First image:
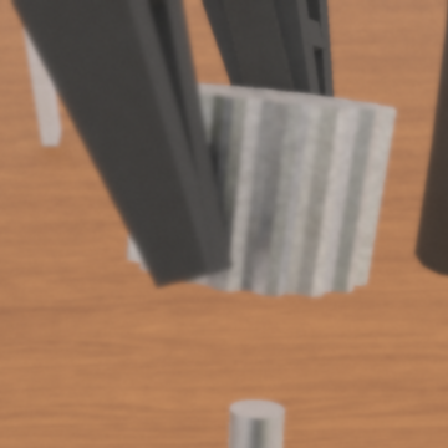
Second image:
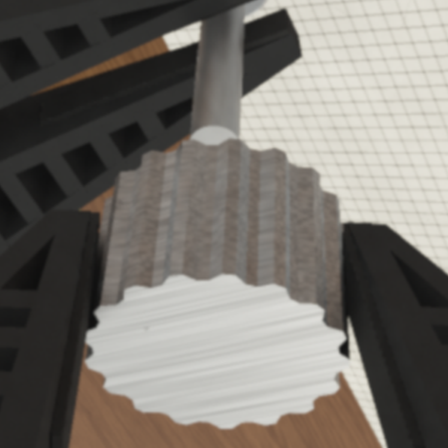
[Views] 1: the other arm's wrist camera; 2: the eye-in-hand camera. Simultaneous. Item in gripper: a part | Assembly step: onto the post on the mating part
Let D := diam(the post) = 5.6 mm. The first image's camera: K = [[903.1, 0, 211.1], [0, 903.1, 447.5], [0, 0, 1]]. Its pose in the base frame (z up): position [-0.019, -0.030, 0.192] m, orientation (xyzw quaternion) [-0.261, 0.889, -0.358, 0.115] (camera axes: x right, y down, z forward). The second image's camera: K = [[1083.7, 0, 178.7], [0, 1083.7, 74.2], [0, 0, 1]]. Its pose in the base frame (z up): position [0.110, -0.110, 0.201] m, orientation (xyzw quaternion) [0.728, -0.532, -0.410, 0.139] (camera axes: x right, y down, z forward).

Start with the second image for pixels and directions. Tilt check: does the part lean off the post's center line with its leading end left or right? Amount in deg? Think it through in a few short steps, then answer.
Leading end at (222,222)
10 mm back along its center line: (218,304)
If it were straight, that would be at (218,299)
The difference has a component of 0.2 px left
At about 10.77 px/mm, that's 0.2 / 10.77 = 0.0 mm
Its rear end leans asin(0.0 / 10) = 0° that way
Final answer: 0°
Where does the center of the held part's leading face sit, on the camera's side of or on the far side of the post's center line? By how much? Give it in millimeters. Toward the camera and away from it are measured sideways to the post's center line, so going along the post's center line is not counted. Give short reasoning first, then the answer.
The second image: leading end at (222,222), post at (214,145)
The first image: leading end at (247,263), post at (257,408)
Let g be the gap along the axis, d the offset away from the second image's camera, and s the offset to the right in the second image
s ≈ 1.3 mm
In the second image it looks 7.6 mm out along the axis: 0.66 g + 0.75 d - 0.01 s = 7.6
In the first image it looks 14.3 mm out along the axis: 0.94 g - 0.13 d + 0.31 s = 14.3
Solving: g = 14.4 mm, d = -2.5 mm
Final answer: camera's side, 2.5 mm
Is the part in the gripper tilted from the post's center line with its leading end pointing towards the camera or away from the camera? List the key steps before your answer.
Leading end at (222,222)
10 mm back along its center line: (218,304)
If it were straight, that would be at (218,299)
The difference has a component of 5.2 px away from the camera
At about 7.14 px/mm, that's 5.2 / 7.14 = 0.7 mm
Its rear end leans asin(0.7 / 10) = 4° that way, so its leading end points towards the camera
Final answer: towards
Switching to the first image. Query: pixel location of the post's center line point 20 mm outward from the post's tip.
(268,209)
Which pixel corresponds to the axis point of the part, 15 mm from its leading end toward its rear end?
(265,102)
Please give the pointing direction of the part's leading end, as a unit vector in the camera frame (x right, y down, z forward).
[-0.10, 0.91, 0.41]
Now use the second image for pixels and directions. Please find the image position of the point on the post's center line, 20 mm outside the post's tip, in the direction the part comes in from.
(205,280)
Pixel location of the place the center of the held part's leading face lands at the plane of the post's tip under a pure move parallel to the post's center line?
(227,129)
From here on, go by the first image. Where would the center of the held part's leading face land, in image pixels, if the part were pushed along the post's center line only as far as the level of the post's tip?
(240,401)
